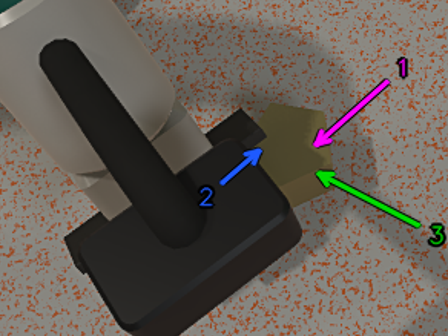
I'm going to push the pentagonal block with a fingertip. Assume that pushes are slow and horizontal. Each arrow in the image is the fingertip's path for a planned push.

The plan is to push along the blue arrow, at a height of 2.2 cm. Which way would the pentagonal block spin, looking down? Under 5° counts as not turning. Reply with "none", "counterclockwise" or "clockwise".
clockwise
